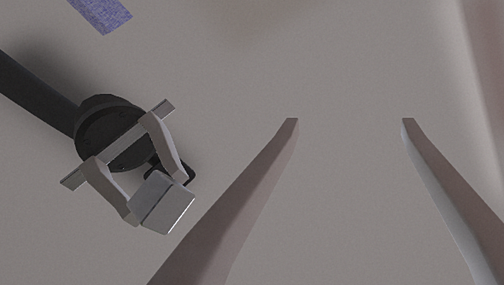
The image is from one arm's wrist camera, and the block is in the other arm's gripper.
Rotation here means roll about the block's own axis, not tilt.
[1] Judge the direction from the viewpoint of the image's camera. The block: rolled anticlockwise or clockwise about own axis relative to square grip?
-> anticlockwise

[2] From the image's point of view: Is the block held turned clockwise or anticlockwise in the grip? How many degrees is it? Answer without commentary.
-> anticlockwise, 9°

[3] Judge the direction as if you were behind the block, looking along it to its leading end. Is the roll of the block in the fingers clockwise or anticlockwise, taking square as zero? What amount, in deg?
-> clockwise, 9°

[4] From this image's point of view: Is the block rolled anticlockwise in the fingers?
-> yes
